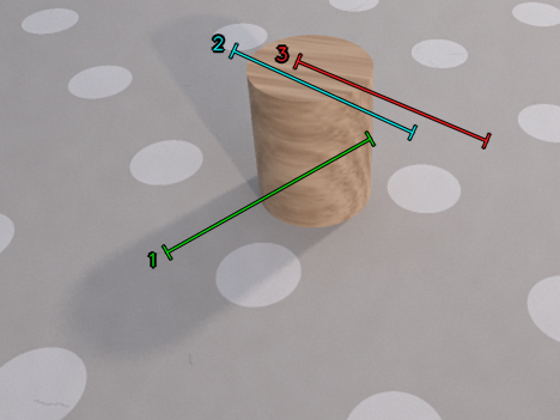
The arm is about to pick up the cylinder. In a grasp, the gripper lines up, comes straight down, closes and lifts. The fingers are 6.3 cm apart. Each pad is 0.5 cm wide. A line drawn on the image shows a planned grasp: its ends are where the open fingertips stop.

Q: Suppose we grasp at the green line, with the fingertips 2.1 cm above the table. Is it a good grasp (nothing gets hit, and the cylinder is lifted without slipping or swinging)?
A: No
